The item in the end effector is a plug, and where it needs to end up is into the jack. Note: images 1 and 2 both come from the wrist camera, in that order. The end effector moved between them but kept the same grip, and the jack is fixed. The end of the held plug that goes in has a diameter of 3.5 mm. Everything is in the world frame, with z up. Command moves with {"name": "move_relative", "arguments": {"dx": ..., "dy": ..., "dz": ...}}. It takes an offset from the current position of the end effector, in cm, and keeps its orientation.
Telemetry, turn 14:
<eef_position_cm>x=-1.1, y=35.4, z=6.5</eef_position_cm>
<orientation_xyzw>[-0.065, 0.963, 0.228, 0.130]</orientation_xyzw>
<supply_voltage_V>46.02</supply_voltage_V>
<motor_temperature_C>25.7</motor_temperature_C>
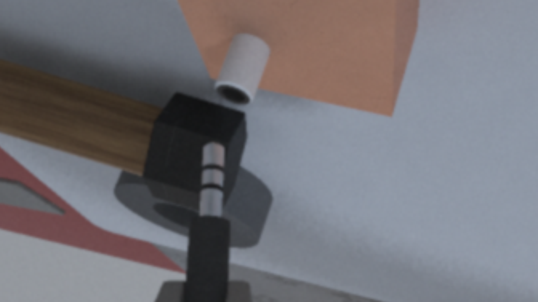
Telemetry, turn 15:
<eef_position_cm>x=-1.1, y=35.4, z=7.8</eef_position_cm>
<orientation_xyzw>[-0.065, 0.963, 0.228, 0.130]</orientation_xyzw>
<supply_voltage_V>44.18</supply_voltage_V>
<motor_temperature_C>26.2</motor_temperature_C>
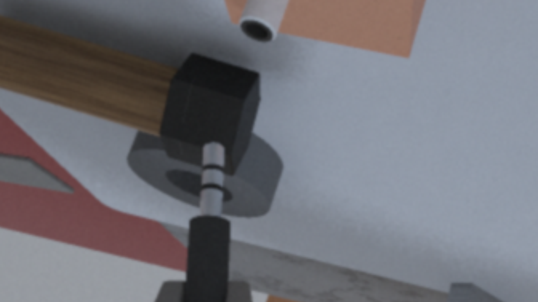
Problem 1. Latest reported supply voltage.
44.18 V
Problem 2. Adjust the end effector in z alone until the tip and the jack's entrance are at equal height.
{"name": "move_relative", "arguments": {"dx": 0.0, "dy": 0.0, "dz": -2.4}}
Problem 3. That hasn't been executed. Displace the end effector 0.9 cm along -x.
{"name": "move_relative", "arguments": {"dx": -0.9, "dy": 0.0, "dz": 0.0}}
